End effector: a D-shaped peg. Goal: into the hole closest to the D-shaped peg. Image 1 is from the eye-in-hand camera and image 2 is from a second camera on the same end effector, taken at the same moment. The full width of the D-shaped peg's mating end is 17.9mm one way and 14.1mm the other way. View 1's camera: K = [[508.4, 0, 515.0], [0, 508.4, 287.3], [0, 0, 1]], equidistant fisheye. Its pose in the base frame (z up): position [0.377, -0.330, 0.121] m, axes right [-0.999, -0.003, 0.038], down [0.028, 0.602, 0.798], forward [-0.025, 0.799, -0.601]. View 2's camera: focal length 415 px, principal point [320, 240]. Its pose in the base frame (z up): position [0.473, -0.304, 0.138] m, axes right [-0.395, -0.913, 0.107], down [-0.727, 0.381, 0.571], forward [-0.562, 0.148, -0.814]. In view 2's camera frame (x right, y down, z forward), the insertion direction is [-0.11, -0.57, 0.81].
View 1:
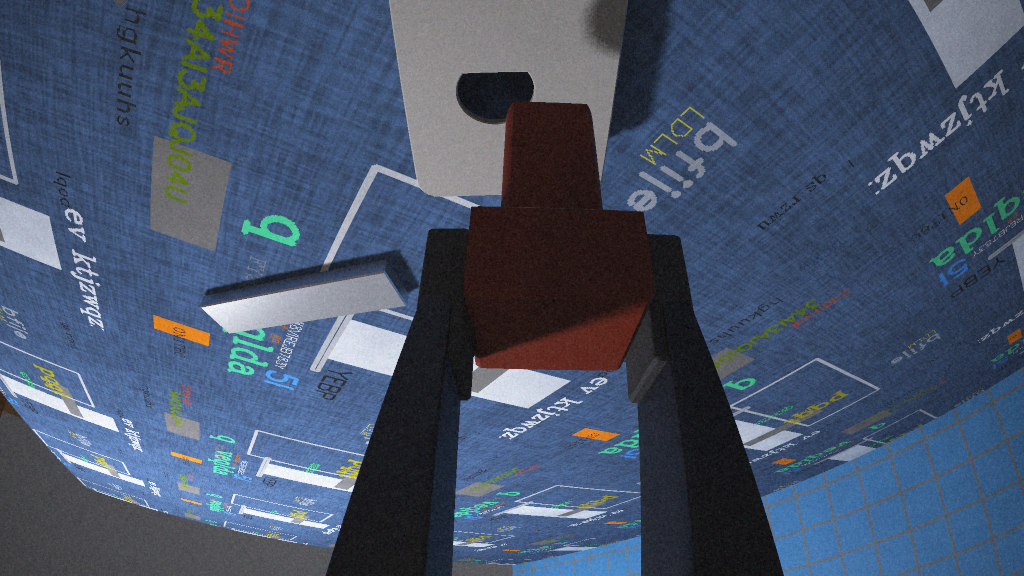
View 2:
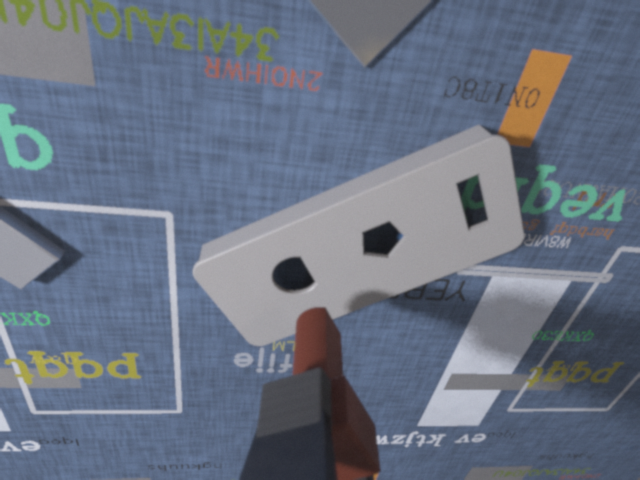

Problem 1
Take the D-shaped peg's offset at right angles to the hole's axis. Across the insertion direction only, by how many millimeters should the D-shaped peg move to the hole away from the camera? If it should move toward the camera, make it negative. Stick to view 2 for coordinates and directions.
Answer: -9.3 mm

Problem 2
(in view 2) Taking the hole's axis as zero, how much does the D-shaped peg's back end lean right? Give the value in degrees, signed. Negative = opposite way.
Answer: -6

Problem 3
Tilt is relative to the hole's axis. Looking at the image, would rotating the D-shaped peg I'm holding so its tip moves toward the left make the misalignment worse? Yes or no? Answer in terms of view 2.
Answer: No

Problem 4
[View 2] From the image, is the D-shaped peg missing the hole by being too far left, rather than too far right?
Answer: No

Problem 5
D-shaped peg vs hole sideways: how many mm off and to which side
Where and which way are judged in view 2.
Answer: 6.8 mm, right

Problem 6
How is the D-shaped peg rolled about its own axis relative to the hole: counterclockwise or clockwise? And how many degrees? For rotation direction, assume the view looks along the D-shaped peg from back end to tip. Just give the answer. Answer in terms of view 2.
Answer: 0°

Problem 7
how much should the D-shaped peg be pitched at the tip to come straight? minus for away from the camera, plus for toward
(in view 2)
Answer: +2°

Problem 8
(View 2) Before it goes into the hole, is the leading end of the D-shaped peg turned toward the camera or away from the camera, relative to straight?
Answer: away
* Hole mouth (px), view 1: [495, 92]
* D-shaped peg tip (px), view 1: [549, 120]
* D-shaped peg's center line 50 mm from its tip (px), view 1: [554, 339]
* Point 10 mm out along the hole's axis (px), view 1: [496, 114]
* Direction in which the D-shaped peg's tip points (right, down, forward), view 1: [0.03, -0.85, 0.53]
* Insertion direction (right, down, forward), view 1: [-0.04, -0.80, 0.60]
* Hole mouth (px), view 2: [296, 276]
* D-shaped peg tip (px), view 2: [320, 324]
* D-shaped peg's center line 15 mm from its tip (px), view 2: [320, 357]
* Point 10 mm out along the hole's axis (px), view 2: [297, 293]
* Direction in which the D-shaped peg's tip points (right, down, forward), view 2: [0.00, -0.56, 0.83]
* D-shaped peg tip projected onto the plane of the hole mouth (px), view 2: [315, 291]
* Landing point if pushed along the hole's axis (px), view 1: [542, 79]

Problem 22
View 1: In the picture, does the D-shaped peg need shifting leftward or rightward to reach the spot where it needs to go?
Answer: It needs shifting leftward.

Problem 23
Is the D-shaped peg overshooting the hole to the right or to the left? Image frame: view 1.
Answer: right
